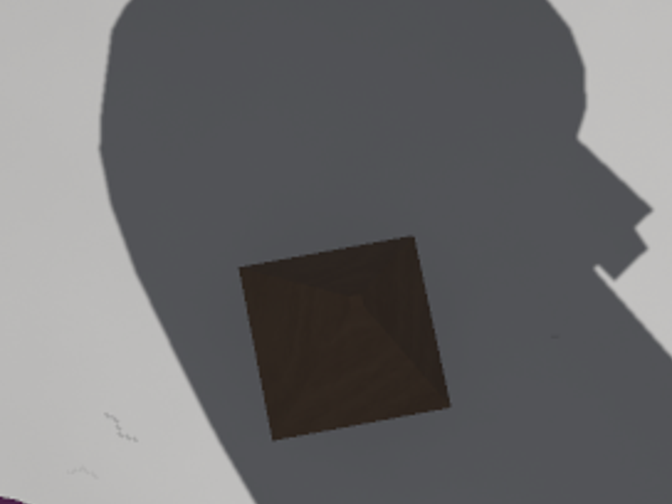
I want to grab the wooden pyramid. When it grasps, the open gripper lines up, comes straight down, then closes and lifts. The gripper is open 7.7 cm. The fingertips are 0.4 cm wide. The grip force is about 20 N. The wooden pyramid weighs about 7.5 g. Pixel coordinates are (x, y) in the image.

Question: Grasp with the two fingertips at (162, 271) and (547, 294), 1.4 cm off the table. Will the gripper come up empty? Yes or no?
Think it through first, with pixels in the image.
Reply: Way in: clear.
The fingers overlap it by 0.6 cm from their tips.
They meet a corner or a slope.
That's too steep for friction to hold.
Answer: Yes
